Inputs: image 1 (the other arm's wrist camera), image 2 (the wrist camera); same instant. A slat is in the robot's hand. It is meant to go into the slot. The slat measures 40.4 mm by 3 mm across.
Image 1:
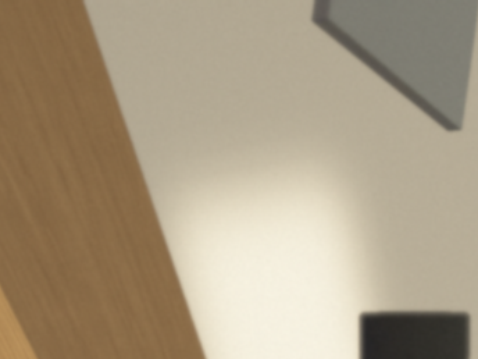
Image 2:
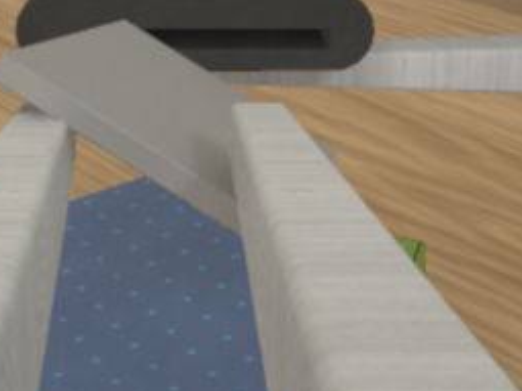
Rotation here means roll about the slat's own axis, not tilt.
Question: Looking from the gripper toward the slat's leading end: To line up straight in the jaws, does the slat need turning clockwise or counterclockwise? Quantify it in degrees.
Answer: 31.5° counterclockwise
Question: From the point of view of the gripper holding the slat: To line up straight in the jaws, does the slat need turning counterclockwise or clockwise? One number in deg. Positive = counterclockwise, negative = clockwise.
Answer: 31.5
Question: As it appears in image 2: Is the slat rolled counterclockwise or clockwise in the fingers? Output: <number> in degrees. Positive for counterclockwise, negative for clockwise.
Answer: -31.5
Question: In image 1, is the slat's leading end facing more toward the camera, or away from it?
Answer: Toward
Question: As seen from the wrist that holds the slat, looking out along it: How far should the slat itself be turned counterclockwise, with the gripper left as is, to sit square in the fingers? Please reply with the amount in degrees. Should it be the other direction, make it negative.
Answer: 31.5
